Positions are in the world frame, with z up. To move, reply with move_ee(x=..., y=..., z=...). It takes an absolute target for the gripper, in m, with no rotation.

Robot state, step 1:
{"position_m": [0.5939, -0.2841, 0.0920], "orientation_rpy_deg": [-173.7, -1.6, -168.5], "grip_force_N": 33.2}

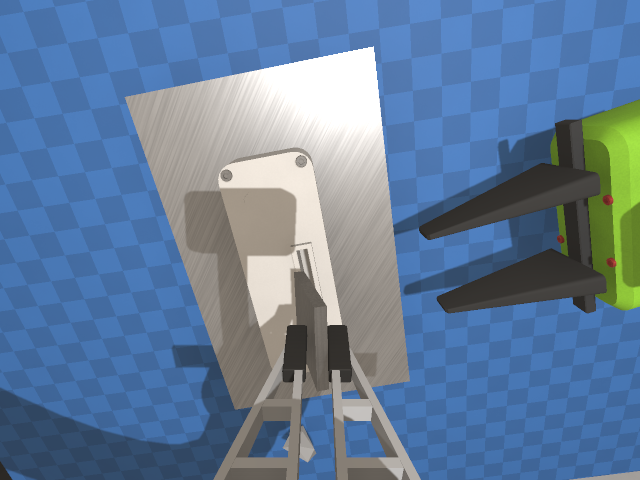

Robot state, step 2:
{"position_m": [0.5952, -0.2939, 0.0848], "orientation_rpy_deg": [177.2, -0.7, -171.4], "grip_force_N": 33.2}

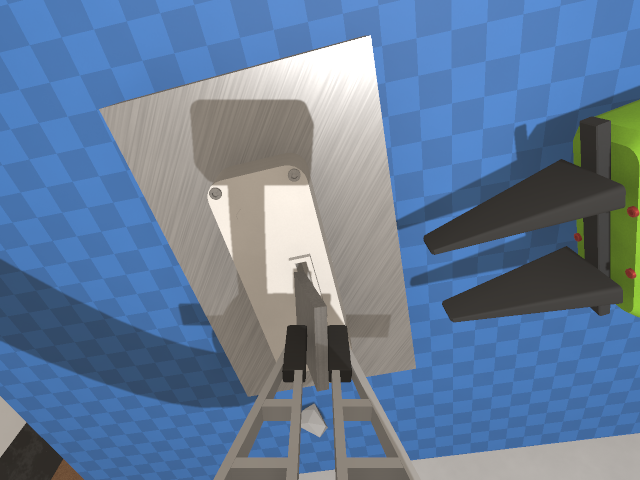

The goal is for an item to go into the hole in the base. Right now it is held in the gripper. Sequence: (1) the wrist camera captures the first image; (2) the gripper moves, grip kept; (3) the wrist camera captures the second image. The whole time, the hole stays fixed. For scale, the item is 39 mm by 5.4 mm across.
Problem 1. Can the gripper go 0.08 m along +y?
move_ee(x=0.5952, y=-0.2139, z=0.0848)
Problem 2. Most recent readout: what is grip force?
33.2 N
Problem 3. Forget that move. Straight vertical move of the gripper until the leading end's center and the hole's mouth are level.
move_ee(x=0.5952, y=-0.2939, z=0.0733)
